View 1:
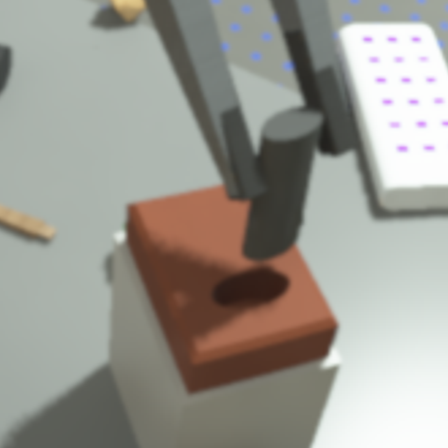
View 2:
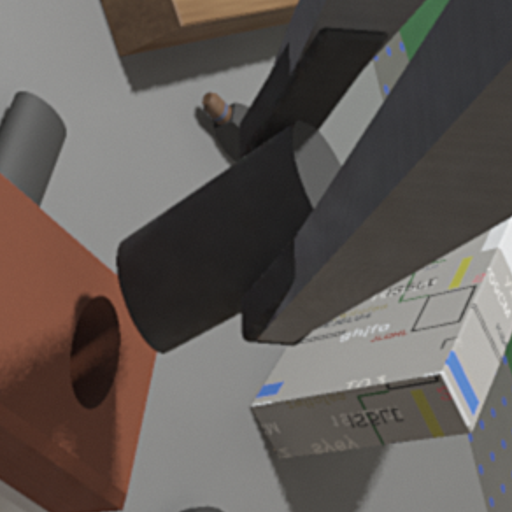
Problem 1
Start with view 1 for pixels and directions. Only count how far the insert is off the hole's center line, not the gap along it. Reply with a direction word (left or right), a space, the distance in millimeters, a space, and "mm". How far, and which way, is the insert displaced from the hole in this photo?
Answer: right 2.3 mm
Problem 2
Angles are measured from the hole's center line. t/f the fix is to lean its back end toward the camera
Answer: true
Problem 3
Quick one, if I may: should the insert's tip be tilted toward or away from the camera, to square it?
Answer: Away
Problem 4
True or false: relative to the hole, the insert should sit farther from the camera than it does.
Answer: False
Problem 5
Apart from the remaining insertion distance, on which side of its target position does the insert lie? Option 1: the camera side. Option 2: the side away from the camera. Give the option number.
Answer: 2
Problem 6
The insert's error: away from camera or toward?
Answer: Away from the camera.
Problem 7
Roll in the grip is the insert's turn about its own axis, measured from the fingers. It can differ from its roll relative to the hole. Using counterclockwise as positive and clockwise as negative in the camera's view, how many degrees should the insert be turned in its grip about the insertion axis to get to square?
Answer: -14.5°
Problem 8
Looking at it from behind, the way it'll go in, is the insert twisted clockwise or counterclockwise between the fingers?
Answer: counterclockwise
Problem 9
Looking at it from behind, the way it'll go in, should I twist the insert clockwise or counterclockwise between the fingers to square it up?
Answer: clockwise
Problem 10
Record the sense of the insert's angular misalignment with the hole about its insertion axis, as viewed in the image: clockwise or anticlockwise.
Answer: anticlockwise
